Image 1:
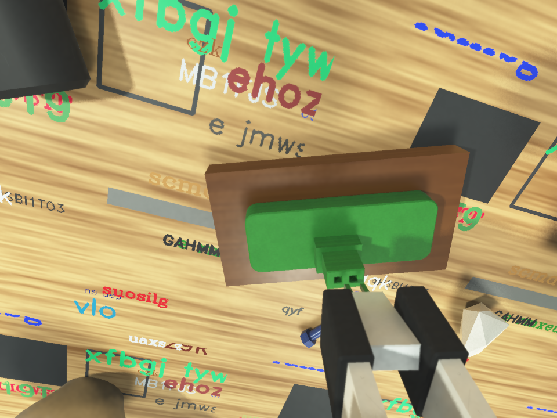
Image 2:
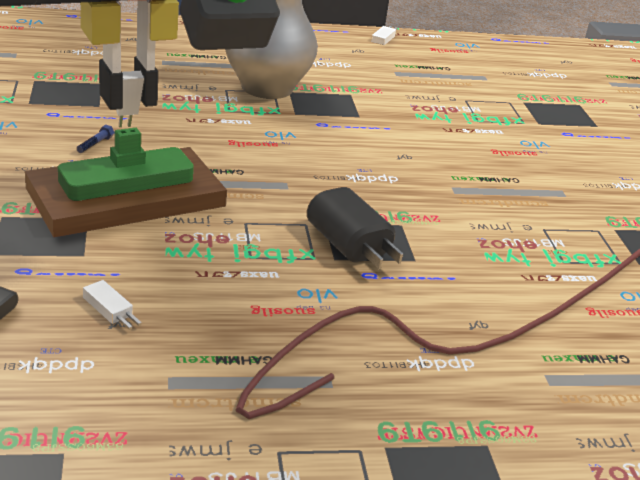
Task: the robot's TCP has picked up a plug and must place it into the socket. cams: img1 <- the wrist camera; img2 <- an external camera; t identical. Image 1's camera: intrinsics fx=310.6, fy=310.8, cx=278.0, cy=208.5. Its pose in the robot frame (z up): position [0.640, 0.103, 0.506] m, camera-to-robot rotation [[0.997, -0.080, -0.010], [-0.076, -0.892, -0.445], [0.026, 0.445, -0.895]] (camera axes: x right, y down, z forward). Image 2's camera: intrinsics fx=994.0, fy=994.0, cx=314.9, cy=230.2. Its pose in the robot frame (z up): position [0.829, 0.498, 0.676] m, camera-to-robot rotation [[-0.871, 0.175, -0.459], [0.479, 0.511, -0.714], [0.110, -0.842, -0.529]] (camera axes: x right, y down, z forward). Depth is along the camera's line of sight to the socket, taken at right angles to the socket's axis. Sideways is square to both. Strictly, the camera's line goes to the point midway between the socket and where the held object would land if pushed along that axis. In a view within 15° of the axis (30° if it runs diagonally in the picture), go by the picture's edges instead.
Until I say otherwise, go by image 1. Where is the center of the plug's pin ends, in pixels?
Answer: (354, 285)

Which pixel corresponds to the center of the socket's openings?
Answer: (345, 279)

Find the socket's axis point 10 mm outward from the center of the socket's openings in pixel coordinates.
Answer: (353, 300)

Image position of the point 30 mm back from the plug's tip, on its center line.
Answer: (385, 342)

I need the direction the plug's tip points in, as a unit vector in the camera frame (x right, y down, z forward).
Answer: [0.00, -0.19, 0.98]

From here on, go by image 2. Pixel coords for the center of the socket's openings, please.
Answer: (128, 131)

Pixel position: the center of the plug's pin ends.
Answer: (124, 126)

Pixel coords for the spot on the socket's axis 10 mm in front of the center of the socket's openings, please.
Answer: (128, 114)

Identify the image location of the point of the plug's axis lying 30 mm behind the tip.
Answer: (130, 83)

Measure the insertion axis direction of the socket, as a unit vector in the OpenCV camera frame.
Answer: [-0.11, 0.84, 0.53]

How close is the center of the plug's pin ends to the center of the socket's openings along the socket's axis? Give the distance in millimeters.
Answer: 3 mm

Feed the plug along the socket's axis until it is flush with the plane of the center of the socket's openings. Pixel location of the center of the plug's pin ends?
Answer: (124, 131)

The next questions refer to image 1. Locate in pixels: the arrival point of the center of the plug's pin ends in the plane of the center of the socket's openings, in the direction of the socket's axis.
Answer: (351, 279)

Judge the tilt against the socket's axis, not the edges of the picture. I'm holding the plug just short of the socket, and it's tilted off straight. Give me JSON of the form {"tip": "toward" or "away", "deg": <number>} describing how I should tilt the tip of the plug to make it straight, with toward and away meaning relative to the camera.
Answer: {"tip": "toward", "deg": 15}

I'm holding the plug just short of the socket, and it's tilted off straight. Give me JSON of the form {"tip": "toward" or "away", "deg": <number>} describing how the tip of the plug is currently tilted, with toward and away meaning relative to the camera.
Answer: {"tip": "away", "deg": 15}
